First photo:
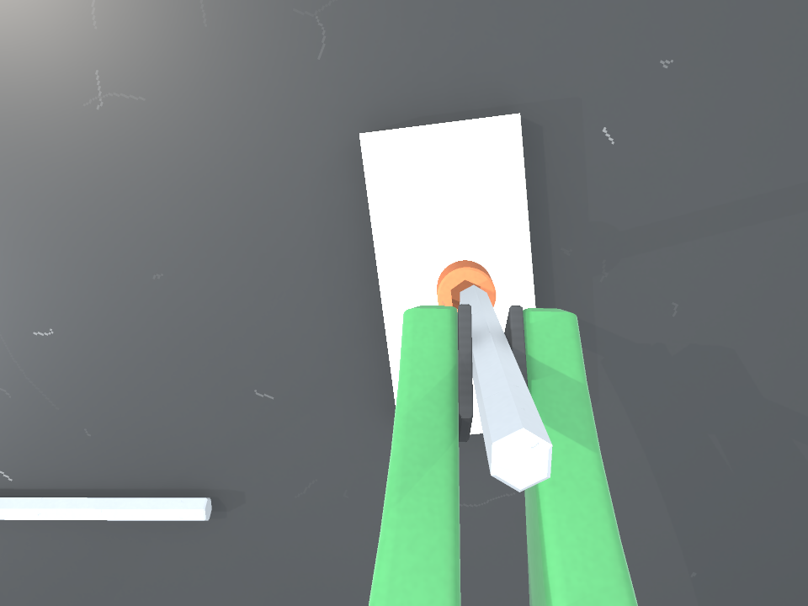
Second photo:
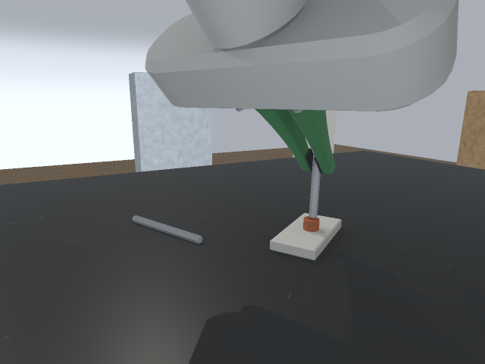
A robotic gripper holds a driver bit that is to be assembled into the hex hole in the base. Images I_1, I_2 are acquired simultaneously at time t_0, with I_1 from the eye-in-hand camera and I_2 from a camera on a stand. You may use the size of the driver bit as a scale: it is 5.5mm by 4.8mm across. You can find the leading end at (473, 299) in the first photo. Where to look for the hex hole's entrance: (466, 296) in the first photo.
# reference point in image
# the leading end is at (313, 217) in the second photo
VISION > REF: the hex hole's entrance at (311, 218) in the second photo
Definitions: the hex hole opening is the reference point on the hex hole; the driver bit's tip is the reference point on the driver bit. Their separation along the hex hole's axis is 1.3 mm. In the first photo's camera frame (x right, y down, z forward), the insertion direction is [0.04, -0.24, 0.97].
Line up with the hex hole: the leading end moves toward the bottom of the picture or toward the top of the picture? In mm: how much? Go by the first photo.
up, 0.2 mm
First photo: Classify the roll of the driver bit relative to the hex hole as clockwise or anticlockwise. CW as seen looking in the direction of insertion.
clockwise
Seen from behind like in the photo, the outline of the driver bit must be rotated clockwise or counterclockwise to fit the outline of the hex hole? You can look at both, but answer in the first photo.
counterclockwise
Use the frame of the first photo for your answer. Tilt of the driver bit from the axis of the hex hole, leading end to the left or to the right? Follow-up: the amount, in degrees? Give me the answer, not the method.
0 degrees
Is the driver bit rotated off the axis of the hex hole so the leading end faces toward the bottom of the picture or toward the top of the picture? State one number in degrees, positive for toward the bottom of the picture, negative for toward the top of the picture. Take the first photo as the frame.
+3
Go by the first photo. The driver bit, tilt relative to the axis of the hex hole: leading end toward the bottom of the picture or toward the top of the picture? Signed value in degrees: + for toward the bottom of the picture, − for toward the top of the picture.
+3
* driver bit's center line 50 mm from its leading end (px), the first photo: (498, 385)
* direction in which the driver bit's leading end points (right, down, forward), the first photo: [0.04, -0.19, 0.98]
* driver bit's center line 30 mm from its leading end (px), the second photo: (316, 173)
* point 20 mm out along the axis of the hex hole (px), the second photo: (313, 189)
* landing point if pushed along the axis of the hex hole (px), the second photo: (312, 218)
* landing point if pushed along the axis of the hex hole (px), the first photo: (472, 297)
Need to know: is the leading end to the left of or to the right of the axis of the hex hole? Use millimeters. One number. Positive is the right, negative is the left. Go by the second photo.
+0.9
